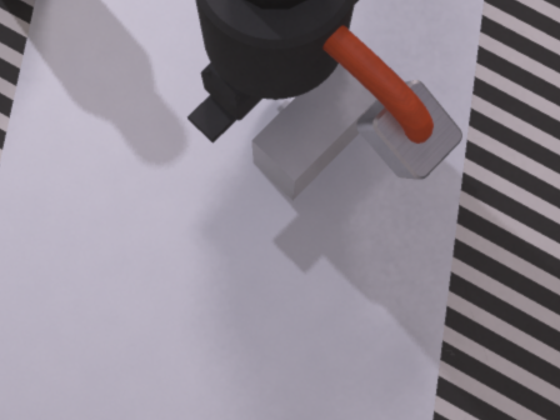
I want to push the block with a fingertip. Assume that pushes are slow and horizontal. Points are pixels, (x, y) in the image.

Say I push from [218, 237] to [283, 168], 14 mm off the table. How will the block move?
It slides along with almost no turn.
